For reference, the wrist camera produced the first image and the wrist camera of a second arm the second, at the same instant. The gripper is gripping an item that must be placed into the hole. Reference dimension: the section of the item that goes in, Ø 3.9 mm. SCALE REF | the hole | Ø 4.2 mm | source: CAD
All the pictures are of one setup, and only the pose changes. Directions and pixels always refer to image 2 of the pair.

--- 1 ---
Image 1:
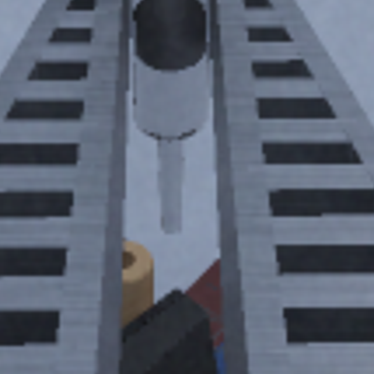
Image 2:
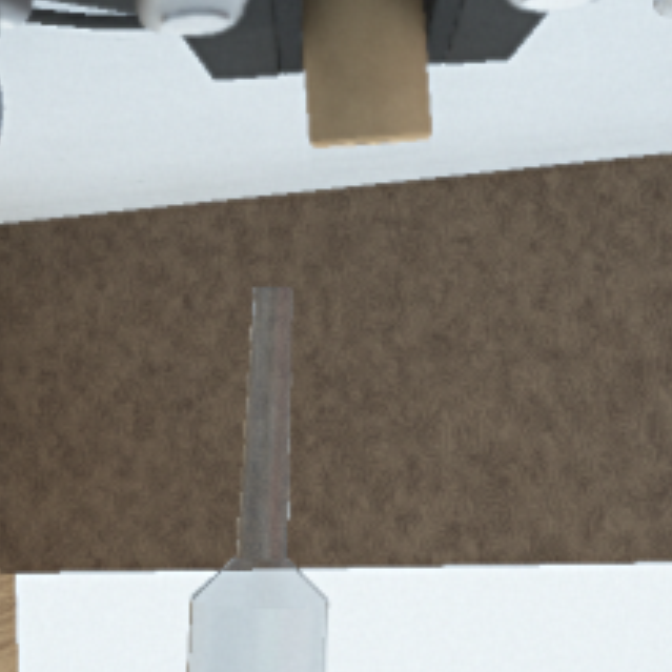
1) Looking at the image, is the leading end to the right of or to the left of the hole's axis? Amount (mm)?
left, 8 mm
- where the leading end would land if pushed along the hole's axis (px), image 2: (264, 152)

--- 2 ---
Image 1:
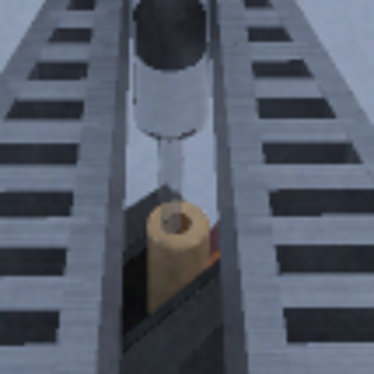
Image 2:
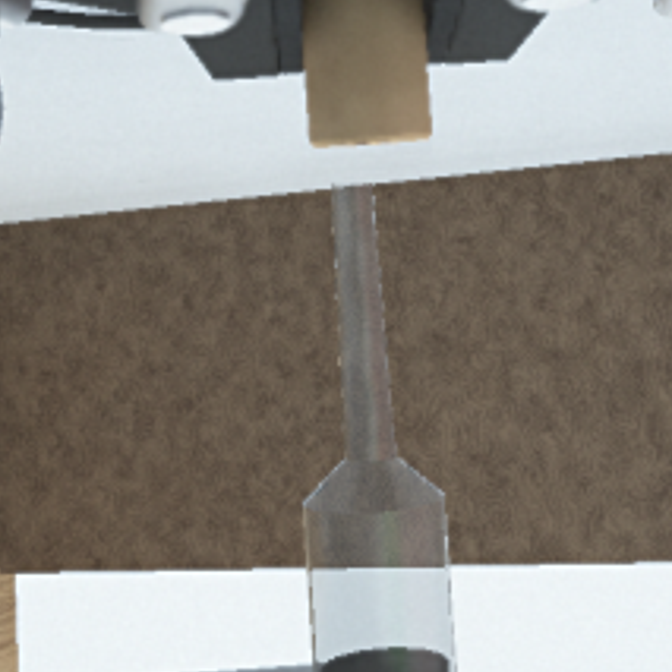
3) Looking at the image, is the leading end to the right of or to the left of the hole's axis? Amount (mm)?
left, 2 mm
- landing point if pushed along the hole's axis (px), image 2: (348, 144)

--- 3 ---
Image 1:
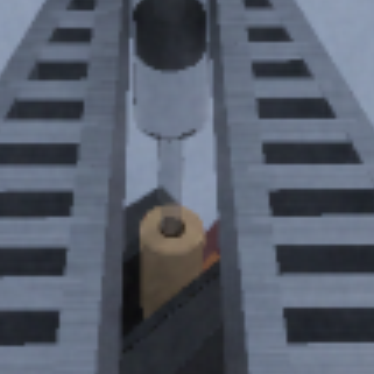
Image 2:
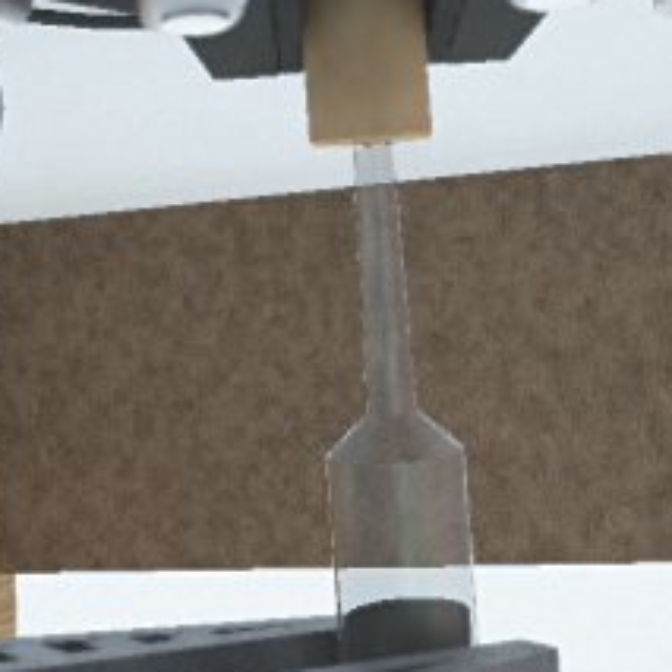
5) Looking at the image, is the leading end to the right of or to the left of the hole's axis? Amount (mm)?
0 mm
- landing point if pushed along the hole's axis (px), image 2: (372, 143)
